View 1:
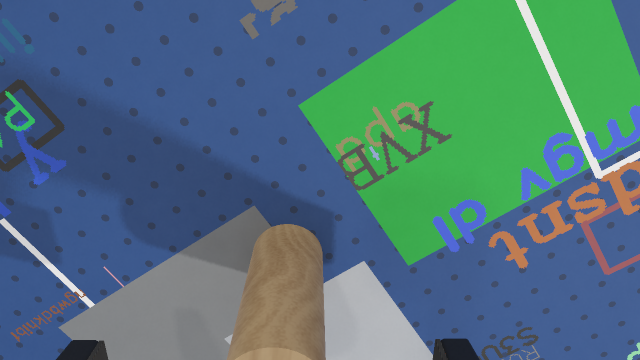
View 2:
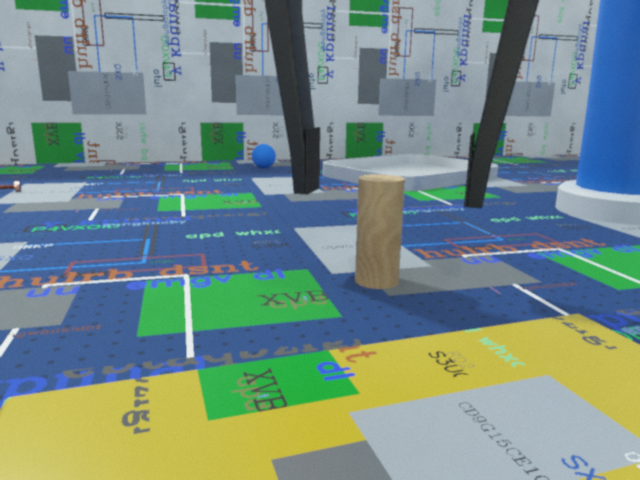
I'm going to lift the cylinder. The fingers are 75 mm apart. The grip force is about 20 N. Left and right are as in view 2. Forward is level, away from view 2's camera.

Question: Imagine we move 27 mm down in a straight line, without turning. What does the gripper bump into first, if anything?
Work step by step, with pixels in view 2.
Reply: Path of the gripper's tip: [386, 197] to [383, 250]
Height above the table: 42 mm to 15 mm
Nothing is in the way.
Answer: Nothing
